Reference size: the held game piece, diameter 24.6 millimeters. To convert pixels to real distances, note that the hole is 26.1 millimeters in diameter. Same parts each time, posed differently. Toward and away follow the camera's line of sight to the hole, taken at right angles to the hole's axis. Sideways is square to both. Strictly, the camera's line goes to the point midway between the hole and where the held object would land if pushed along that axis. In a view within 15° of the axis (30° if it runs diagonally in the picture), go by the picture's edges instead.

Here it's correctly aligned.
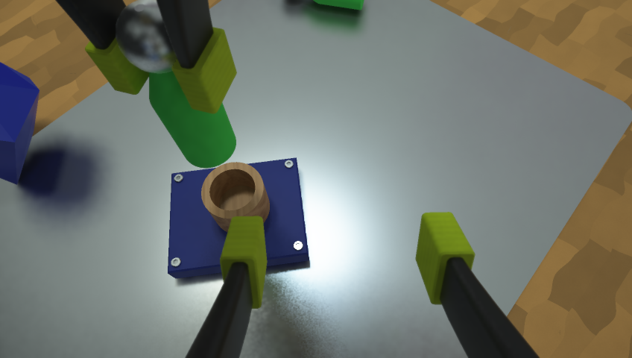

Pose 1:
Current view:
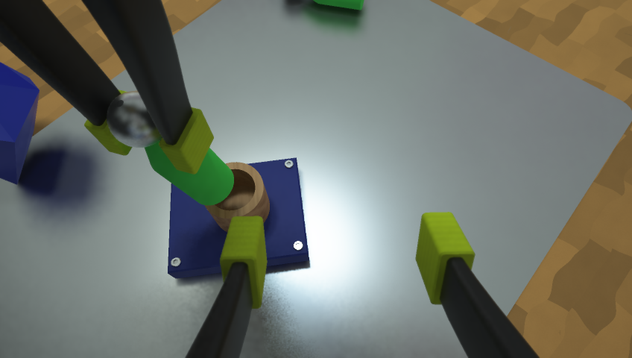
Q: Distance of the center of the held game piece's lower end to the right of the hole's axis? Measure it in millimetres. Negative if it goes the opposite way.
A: -7.8
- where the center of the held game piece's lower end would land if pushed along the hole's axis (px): [218, 193]
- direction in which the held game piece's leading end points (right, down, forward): [0.22, 0.41, 0.89]
